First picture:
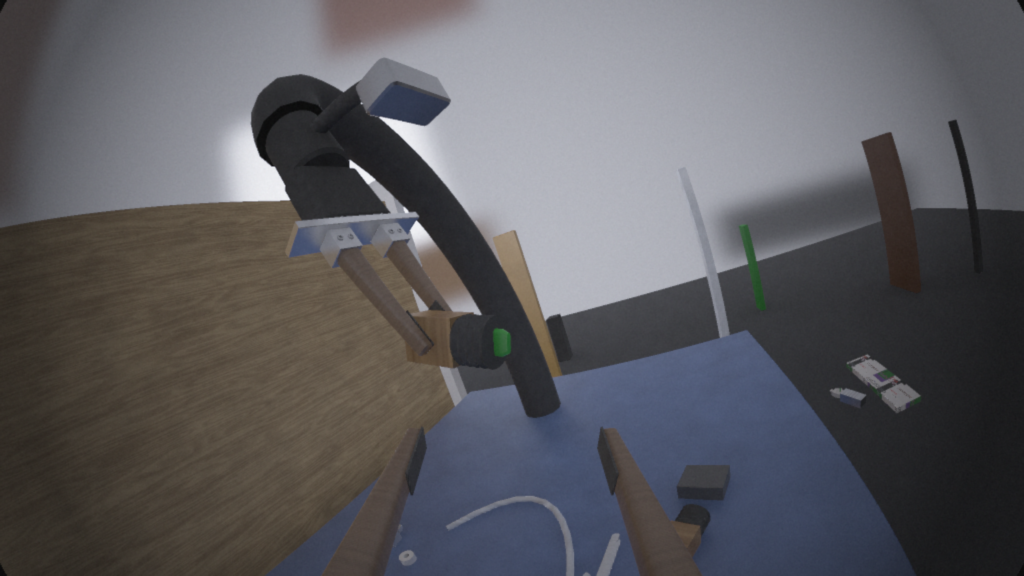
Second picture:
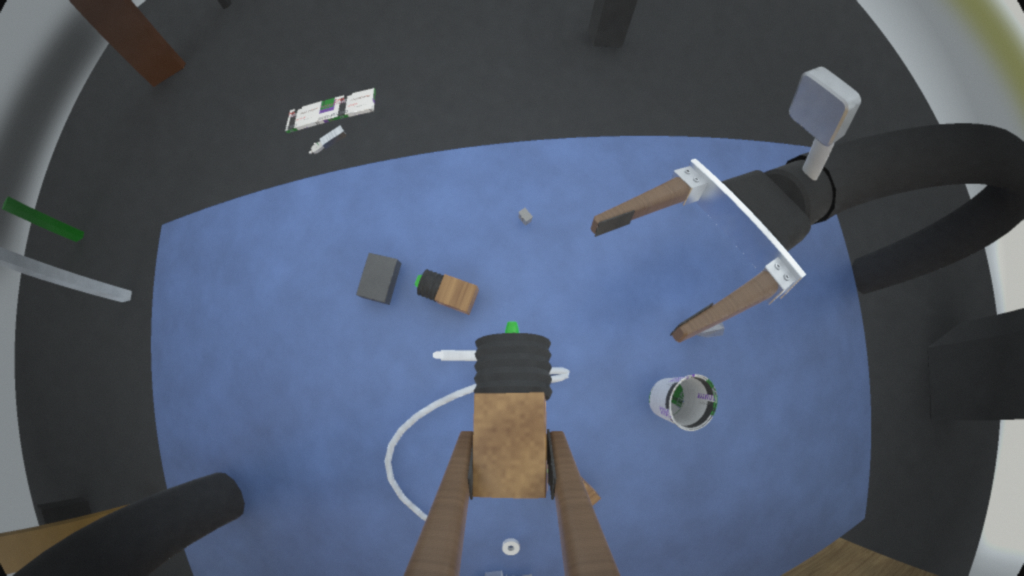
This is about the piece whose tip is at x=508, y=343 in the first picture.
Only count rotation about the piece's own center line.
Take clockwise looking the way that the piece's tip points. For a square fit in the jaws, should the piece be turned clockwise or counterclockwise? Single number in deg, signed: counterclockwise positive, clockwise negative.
-7

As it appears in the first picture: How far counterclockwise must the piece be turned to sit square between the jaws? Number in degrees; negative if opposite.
7

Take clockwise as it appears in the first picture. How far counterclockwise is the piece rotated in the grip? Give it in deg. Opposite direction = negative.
-7
